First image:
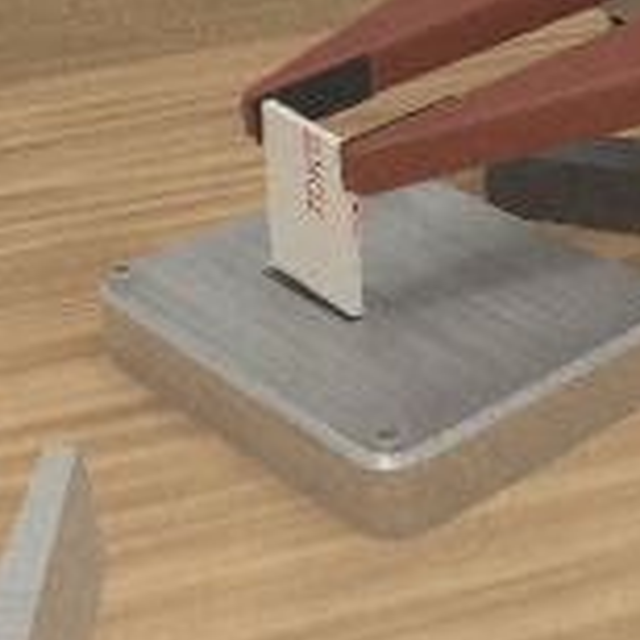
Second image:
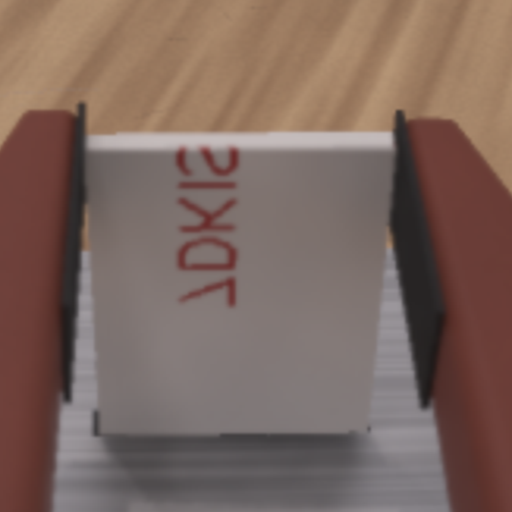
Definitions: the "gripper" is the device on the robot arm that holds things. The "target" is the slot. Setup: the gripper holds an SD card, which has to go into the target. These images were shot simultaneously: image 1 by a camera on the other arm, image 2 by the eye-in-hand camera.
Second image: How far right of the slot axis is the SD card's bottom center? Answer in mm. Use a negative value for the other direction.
0.3
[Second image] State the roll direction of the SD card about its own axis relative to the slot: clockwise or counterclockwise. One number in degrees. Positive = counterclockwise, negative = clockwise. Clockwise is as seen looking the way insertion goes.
-3
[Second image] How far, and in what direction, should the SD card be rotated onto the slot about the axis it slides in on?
3 degrees counterclockwise
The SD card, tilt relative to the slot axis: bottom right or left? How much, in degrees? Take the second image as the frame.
right, 2 deg
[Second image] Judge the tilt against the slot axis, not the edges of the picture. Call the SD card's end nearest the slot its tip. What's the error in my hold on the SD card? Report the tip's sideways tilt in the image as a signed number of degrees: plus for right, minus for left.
2°
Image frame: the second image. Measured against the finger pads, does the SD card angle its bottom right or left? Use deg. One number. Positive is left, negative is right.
-2
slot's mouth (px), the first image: (311, 294)
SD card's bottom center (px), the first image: (316, 288)
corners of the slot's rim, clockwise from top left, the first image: (260, 273), (274, 266), (364, 316), (349, 323)
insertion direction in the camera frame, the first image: [0.02, 0.90, 0.44]
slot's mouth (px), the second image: (231, 421)
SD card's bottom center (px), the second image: (233, 427)
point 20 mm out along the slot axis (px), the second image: (245, 252)
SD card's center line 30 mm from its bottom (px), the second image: (239, 160)
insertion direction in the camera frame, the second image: [0.01, 0.78, 0.62]
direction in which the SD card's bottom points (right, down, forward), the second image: [0.05, 0.78, 0.62]
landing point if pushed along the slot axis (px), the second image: (233, 432)
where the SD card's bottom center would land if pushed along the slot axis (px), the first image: (316, 291)
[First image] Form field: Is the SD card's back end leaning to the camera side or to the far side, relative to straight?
The back end leans 2° to the camera side.
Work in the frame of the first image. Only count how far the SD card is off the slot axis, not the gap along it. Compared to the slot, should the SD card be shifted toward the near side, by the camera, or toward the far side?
Toward the near side, 0.9 mm.
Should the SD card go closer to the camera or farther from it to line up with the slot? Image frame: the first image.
Closer
